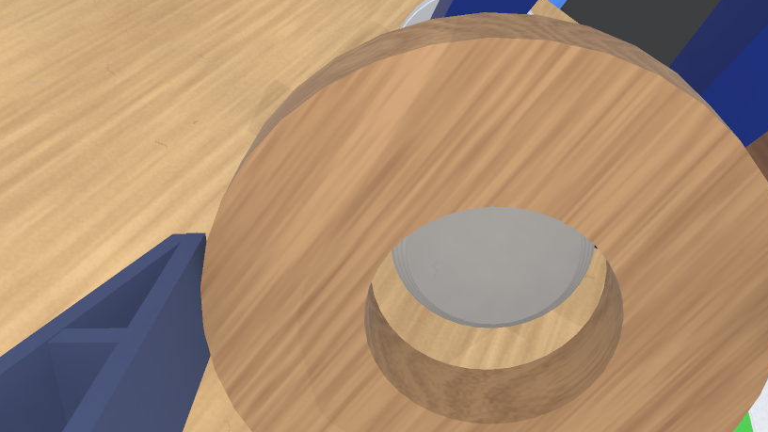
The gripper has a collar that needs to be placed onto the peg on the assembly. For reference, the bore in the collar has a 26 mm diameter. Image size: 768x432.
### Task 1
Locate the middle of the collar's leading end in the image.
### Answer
(488, 273)
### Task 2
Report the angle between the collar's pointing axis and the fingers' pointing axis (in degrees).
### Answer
0°
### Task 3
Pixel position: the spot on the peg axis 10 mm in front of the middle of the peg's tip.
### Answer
(499, 297)
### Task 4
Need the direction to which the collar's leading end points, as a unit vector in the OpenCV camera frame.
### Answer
[0.02, -0.40, 0.91]
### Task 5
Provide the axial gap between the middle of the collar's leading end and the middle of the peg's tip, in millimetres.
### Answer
8 mm
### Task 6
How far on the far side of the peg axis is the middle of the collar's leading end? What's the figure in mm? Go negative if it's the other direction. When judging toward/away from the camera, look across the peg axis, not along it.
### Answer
-2
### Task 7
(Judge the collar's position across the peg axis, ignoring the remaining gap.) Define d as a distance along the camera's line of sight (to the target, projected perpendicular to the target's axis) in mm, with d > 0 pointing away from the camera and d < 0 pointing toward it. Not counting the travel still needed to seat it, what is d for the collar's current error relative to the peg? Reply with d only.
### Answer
-2
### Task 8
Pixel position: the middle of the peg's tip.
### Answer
(493, 251)
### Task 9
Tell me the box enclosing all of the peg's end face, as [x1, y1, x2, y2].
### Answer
[406, 171, 580, 324]
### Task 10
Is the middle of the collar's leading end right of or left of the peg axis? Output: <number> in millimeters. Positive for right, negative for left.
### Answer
-1
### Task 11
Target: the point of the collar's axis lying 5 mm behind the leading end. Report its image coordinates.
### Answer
(490, 298)
